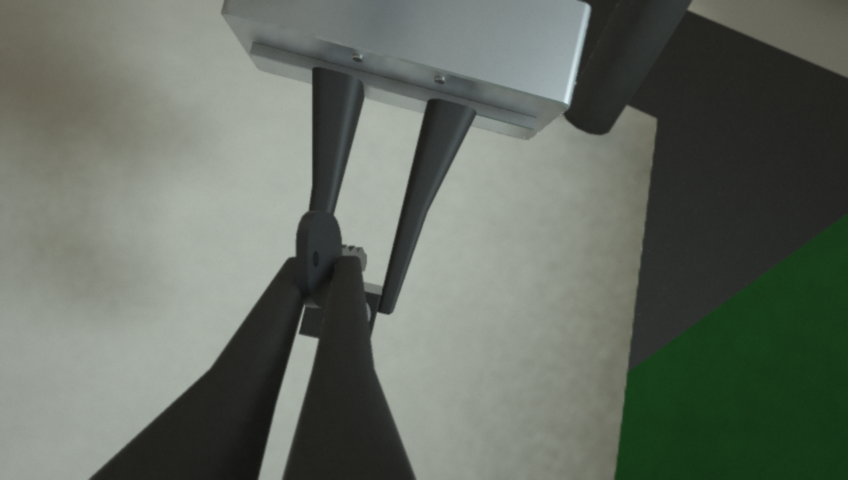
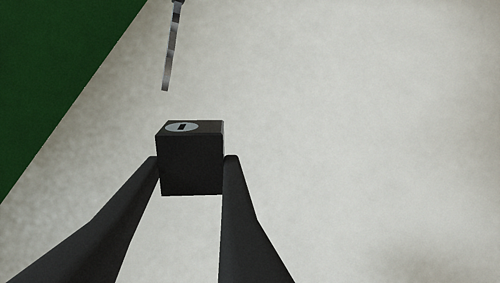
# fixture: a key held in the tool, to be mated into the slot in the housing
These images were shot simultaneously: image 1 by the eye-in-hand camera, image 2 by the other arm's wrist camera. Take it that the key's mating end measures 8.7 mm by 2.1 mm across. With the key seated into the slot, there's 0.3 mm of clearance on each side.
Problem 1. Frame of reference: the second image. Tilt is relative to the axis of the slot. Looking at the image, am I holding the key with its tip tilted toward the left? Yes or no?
Yes

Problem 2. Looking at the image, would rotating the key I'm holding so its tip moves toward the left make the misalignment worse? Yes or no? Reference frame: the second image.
Yes

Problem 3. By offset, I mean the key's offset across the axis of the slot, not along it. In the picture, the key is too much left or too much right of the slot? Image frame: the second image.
Too much left

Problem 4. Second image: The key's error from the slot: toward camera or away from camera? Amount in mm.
Toward camera, 24 mm.
